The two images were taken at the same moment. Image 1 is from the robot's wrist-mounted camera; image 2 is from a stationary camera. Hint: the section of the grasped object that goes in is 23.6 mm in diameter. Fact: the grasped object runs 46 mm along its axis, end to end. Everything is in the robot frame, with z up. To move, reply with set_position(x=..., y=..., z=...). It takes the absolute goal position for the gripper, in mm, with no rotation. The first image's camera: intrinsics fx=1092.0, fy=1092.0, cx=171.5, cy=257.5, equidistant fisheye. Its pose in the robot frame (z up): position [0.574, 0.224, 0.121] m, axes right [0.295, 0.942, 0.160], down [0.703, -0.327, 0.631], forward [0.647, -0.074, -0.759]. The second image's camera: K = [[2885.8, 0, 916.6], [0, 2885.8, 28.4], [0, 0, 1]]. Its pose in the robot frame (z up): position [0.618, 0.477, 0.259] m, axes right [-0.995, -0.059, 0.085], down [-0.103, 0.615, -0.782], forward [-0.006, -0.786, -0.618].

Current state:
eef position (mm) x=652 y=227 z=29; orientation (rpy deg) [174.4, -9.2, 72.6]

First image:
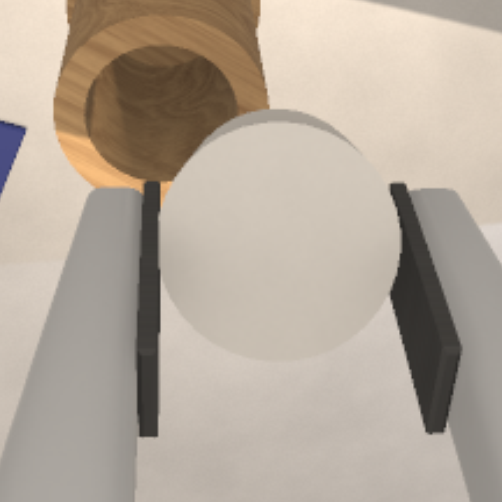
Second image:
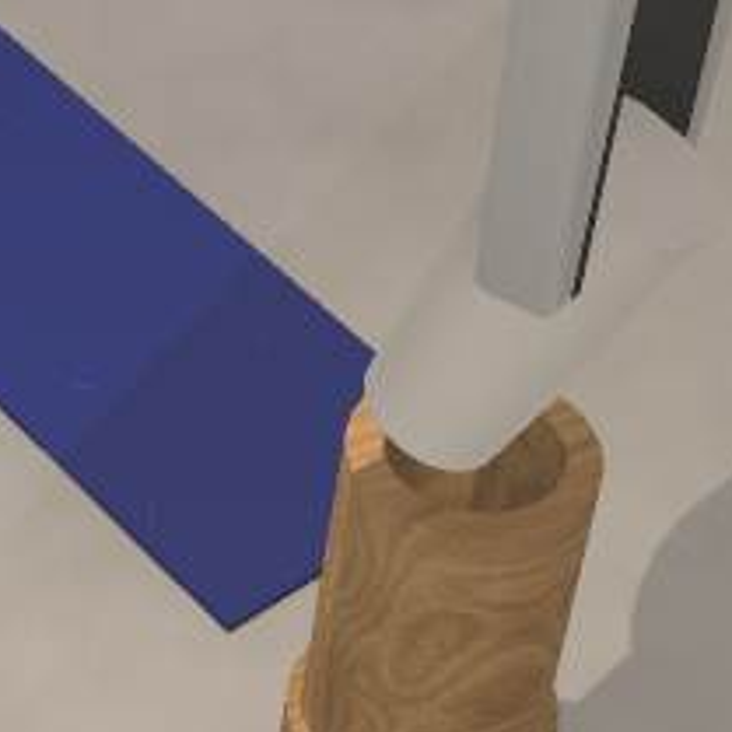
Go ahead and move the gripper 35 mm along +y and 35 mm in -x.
set_position(x=617, y=262, z=29)
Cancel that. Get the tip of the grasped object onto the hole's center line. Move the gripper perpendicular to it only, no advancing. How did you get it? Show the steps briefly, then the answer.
Now at x=652 y=227 z=29
Move by x=-5 y=-15 z=-3
x: 652 - 5 = 647
y: 227 - 15 = 212
z: 29 - 3 = 26
So: set_position(x=647, y=212, z=26)
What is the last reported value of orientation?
[174.4, -9.2, 72.6]
